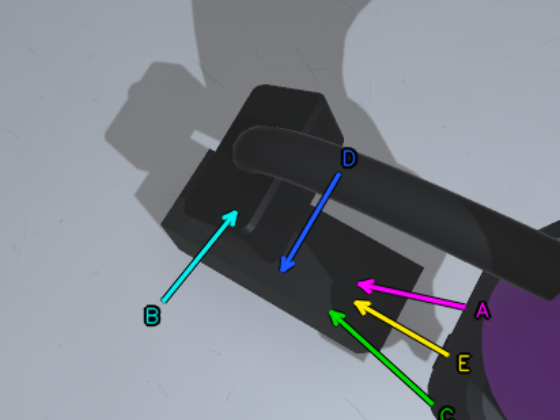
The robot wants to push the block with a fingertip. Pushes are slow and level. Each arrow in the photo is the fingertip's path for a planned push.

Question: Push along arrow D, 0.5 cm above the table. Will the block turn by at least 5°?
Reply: No
